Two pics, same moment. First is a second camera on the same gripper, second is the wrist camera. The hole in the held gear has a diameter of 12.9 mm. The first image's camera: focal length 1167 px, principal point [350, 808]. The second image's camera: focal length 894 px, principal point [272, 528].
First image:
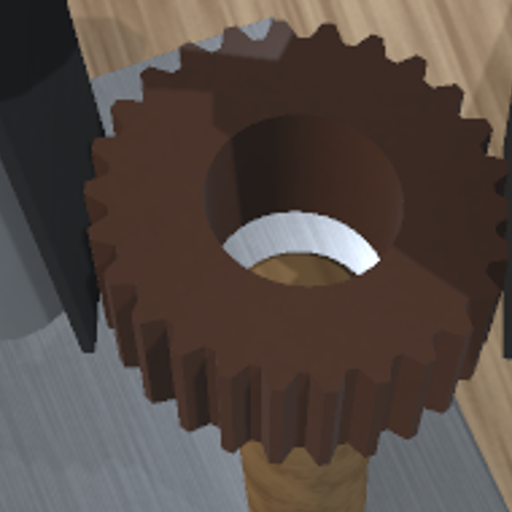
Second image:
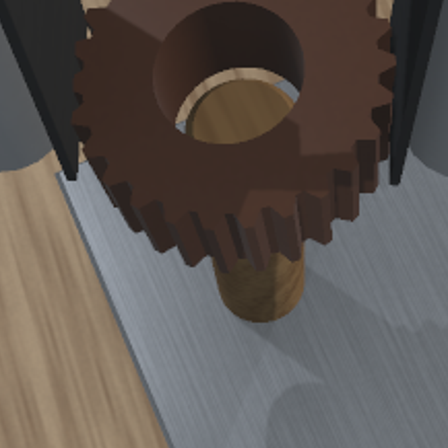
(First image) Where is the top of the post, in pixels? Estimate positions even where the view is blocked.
[299, 313]
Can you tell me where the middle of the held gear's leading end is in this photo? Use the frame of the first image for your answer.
[299, 289]
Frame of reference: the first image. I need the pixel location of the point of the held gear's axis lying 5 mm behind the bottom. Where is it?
[301, 240]
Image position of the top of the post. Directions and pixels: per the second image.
[243, 126]
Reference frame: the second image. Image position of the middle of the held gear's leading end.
[241, 131]
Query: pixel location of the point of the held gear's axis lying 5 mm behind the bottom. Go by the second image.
[234, 99]
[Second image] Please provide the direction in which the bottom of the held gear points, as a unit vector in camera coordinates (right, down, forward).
[0.10, 0.12, 0.99]
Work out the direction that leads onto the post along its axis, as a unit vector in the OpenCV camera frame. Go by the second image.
[0.04, 0.16, 0.99]
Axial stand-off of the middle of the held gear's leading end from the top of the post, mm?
1.1 mm
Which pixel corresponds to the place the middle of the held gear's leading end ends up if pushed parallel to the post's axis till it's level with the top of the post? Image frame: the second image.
[242, 138]
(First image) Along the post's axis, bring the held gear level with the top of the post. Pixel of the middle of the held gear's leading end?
[299, 298]
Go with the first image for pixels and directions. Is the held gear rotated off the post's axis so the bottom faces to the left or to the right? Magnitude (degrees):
3.5° left
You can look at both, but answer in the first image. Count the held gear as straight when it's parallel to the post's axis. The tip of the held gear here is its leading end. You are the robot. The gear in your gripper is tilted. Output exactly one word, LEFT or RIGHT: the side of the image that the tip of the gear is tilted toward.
LEFT
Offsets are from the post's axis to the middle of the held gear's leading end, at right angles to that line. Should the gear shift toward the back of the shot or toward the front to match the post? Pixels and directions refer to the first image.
Toward the front
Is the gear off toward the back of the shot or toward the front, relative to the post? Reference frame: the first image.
Toward the back
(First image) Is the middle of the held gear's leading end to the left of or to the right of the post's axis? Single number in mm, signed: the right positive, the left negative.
0.1
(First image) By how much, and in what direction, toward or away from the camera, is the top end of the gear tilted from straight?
1.9° away from the camera
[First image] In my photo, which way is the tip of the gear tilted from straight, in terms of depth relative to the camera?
Toward the camera
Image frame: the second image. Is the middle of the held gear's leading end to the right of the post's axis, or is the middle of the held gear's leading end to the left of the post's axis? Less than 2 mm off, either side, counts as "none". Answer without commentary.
none
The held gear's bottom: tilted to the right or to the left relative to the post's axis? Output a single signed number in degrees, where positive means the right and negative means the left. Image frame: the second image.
3.6
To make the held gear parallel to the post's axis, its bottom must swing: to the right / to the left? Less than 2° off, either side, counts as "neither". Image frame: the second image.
Left
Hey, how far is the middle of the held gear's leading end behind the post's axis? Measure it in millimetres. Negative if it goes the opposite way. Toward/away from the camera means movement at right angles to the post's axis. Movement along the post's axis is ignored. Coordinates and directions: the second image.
-1.2
